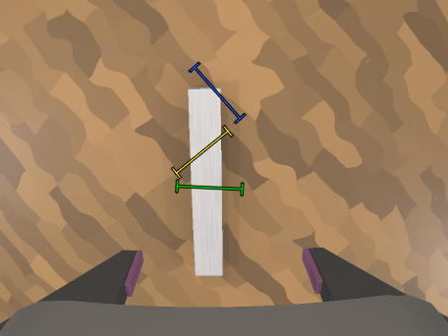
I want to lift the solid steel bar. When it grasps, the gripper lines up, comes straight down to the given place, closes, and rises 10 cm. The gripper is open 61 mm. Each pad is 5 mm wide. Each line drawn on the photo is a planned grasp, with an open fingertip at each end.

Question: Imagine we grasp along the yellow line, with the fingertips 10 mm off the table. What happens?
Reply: It swings in the fingers, since they grip too far from its center of mass.
